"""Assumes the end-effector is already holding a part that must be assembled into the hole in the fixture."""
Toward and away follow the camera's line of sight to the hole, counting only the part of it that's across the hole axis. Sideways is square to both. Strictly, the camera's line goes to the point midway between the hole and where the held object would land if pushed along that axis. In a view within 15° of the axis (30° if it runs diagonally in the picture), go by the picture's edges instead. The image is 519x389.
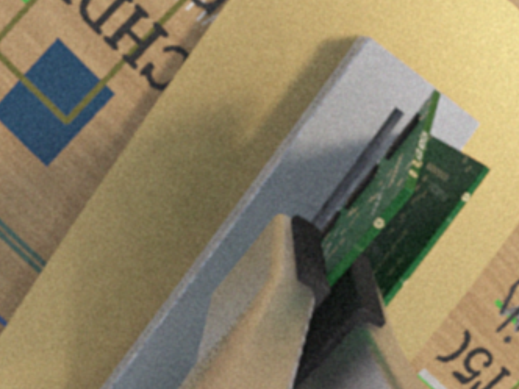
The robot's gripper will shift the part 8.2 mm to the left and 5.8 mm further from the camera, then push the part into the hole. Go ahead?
No. Tilt the part's back end 24.5° to the right, pivoting on its leading end. Then make that move, and guide it straight in.
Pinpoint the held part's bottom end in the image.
[334, 218]
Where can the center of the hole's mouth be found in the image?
[305, 237]
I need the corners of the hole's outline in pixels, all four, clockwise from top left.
[394, 108], [403, 114], [221, 355], [211, 349]
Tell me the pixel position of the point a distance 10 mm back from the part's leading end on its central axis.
[324, 238]
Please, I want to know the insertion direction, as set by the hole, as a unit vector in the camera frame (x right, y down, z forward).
[-0.05, -0.17, 0.98]
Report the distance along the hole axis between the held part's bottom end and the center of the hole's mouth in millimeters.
14.2 mm
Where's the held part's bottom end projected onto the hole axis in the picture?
[313, 255]
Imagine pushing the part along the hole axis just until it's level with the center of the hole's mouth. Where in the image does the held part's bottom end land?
[325, 203]
